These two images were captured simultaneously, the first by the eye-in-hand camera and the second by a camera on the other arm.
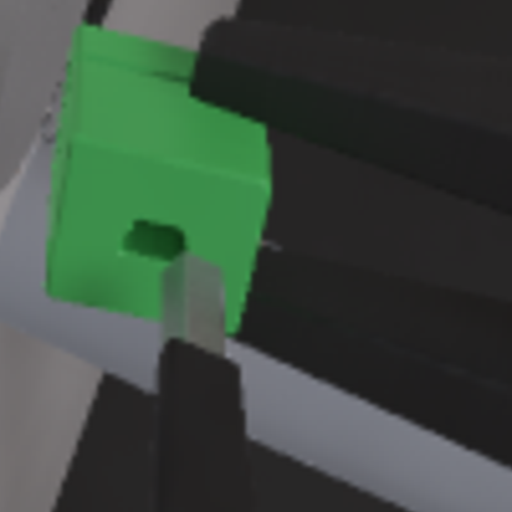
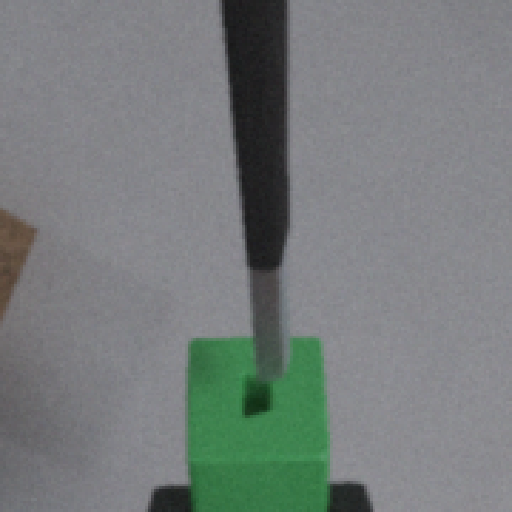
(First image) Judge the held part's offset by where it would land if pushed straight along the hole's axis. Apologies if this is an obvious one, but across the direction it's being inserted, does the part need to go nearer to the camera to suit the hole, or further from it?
further
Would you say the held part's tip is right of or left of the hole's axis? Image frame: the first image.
Right
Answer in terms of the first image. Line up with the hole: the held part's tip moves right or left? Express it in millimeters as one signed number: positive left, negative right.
3.5
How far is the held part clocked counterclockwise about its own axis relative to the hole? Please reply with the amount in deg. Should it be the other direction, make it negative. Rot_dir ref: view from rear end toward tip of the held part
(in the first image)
-12
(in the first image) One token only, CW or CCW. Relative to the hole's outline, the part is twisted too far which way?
CW
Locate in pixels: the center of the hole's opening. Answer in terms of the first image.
(156, 242)
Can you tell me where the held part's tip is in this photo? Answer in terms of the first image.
(197, 272)
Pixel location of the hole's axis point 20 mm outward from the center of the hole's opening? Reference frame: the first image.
(157, 364)
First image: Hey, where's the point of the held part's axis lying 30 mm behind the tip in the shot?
(201, 484)
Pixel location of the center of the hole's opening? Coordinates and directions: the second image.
(256, 394)
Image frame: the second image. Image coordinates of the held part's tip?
(274, 364)
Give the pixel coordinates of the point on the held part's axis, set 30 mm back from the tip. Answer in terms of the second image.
(259, 68)
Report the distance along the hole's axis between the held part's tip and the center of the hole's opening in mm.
7.3 mm
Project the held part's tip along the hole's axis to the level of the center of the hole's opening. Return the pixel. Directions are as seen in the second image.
(275, 416)
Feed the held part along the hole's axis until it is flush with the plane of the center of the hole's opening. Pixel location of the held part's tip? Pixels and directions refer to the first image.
(195, 230)
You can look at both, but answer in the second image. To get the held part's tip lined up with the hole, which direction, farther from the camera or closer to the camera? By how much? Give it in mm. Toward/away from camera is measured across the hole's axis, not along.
Farther, 3.1 mm
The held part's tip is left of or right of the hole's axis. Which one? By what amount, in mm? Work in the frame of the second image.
Right, 1.9 mm
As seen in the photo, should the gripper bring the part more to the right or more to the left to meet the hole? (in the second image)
It should bring it more to the left.
